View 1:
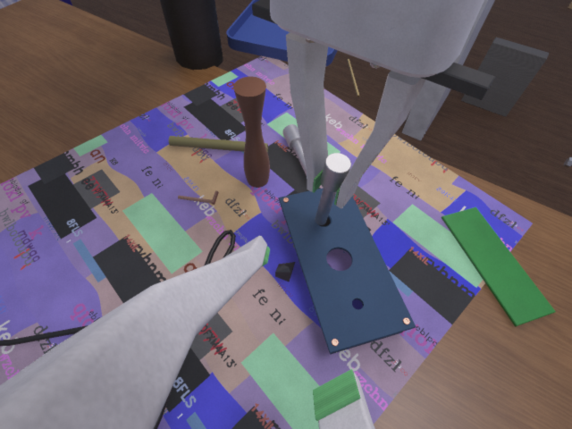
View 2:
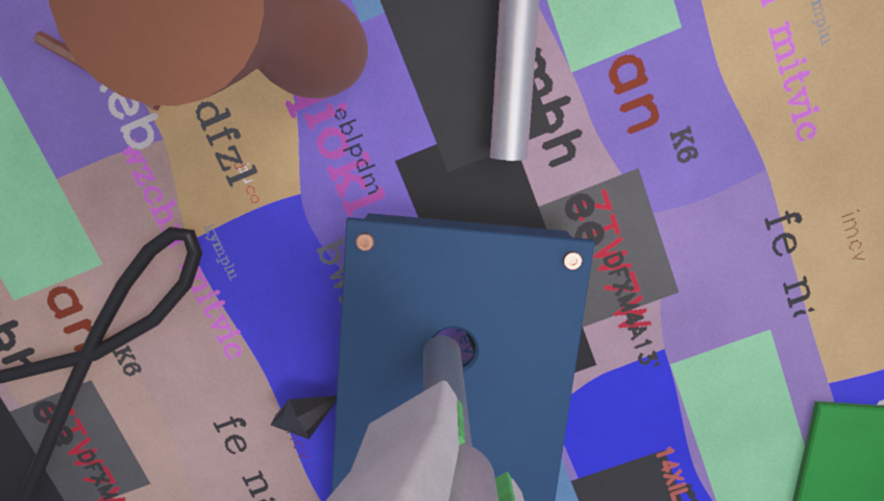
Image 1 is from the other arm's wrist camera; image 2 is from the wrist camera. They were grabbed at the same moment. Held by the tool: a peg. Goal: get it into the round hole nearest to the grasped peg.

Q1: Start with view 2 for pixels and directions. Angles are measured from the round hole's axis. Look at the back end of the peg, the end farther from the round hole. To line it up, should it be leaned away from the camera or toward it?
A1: Toward it

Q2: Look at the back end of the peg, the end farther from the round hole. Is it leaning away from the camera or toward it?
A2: Away

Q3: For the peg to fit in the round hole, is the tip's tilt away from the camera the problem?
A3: No

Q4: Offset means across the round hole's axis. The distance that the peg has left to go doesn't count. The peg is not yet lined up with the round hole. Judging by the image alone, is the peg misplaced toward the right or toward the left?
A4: Toward the left

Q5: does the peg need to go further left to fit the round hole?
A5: no

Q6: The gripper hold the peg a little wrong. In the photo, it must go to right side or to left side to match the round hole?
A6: Right side
